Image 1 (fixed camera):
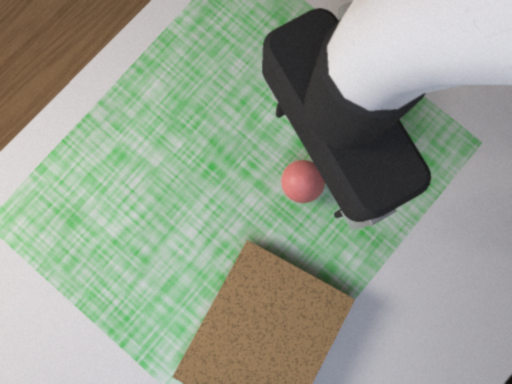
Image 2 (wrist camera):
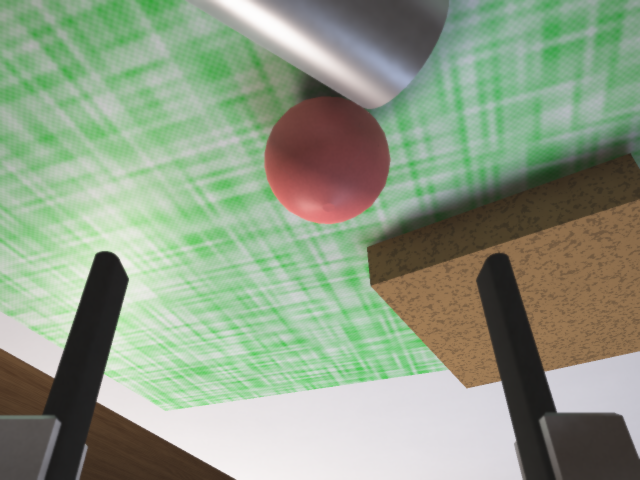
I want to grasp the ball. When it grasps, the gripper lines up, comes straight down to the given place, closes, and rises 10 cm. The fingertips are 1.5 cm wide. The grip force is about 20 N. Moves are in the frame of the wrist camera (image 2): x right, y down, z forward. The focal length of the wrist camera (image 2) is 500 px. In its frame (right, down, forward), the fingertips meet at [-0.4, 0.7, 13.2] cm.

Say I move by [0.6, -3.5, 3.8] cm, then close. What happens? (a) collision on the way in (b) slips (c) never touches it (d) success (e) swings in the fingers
d

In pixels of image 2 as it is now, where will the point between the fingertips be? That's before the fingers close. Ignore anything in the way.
[324, 159]

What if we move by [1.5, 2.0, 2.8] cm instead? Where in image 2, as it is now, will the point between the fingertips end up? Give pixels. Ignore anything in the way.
[354, 325]

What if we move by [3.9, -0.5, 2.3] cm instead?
[433, 247]
